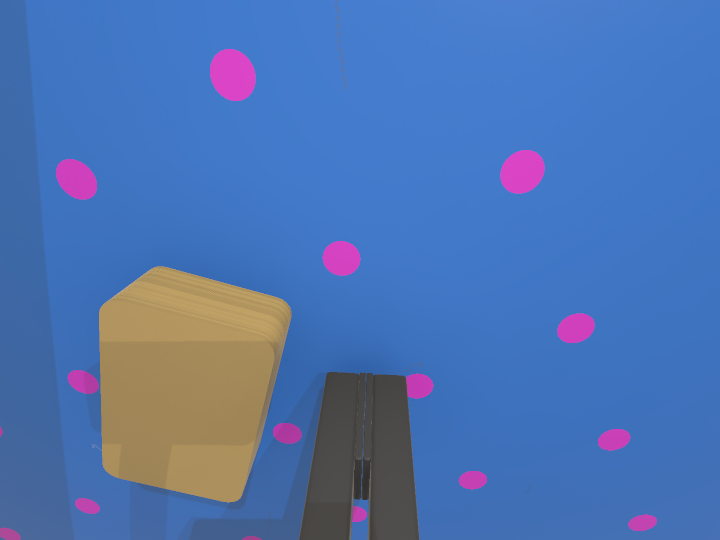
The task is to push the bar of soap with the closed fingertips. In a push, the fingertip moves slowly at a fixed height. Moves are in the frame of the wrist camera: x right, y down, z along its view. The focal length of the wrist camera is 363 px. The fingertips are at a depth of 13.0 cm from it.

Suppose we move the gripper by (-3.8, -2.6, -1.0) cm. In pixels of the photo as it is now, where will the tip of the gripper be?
(249, 325)

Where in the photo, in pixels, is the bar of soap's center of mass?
(196, 391)

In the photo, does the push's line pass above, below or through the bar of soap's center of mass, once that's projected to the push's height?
Above it

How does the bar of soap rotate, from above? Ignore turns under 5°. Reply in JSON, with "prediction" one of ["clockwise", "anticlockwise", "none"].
{"prediction": "anticlockwise"}

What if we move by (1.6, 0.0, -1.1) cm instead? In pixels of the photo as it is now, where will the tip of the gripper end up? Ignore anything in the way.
(416, 404)

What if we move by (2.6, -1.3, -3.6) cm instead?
(467, 388)
